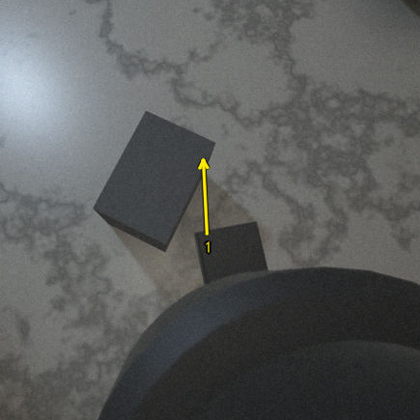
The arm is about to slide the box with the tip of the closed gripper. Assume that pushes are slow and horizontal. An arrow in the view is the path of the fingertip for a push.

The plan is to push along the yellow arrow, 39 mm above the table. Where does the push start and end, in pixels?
From (207, 233) to (203, 160)

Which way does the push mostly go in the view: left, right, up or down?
up

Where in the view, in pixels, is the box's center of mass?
(156, 187)

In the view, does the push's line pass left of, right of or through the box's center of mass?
Right of it

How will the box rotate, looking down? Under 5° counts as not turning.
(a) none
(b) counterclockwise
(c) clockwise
b
